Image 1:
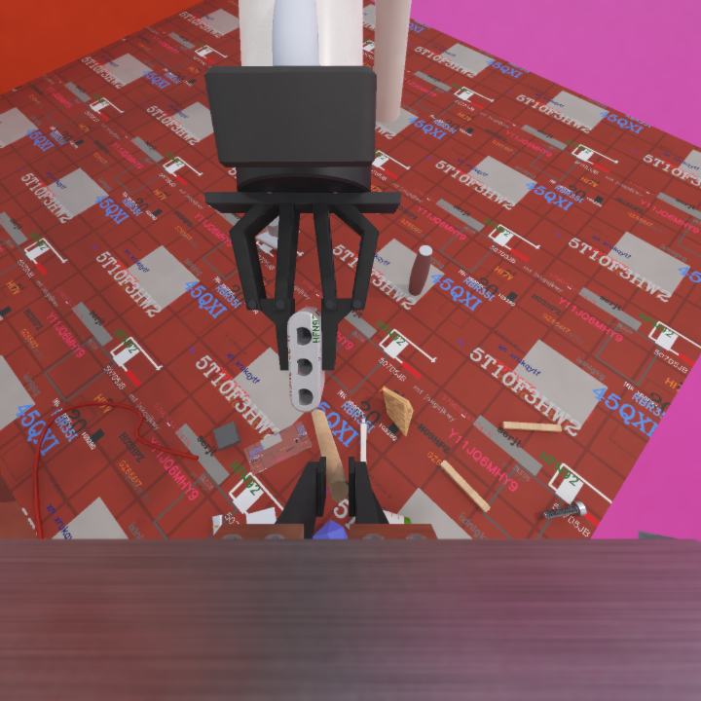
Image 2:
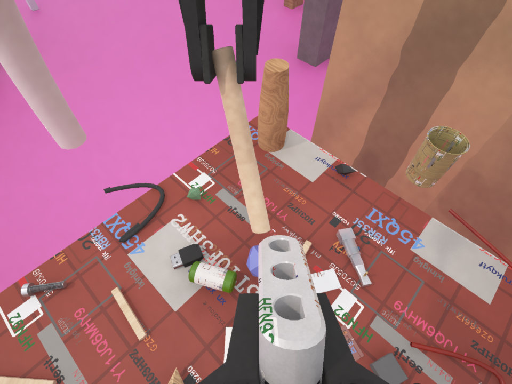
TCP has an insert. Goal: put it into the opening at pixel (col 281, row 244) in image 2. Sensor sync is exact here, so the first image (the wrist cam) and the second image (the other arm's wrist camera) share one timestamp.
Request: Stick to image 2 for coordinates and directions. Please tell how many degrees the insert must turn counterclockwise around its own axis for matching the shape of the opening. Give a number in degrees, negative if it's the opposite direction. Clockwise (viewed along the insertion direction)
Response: -14
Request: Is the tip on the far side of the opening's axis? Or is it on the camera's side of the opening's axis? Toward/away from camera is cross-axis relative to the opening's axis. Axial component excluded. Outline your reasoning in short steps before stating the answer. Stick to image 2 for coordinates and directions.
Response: Image 2: tip at (262, 229), opening at (281, 244)
Image 1: tip at (317, 417), opening at (304, 397)
Let g be the gap along the axis, d the offset away from image 2's camera, and s the offset to the right in image 2
s ≈ -7.7 mm
In image 2 it looks 6.0 mm out along the axis: 0.88 g + 0.48 d + 0.02 s = 6.0
In image 1 it looks 7.4 mm out along the axis: 0.35 g + 0.89 d + 0.29 s = 7.4
Solving: g = 1.4 mm, d = 10.3 mm
Answer: far side
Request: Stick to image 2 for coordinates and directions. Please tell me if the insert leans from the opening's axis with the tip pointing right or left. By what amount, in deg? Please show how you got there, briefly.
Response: Tip at (262, 229)
50 mm back along its center line: (235, 104)
If it were straight, that would be at (262, 101)
The difference has a component of 26.8 px left
At about 2.79 px/mm, that's 26.8 / 2.79 = 9.6 mm
Its rear end leans asin(9.6 / 50) = 11° that way, so its tip points right
Answer: right, 11°
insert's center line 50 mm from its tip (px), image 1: (330, 464)
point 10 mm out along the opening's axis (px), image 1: (301, 404)
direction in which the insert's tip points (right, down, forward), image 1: [-0.20, -0.21, 0.96]
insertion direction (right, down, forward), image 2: [0.01, 0.95, 0.32]
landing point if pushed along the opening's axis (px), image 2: (262, 232)
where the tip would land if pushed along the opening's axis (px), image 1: (317, 416)
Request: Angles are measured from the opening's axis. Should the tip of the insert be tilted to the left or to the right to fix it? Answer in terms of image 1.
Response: The tip should be tilted to the right.
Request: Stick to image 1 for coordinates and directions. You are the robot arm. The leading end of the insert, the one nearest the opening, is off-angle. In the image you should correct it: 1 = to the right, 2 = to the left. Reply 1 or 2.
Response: 1
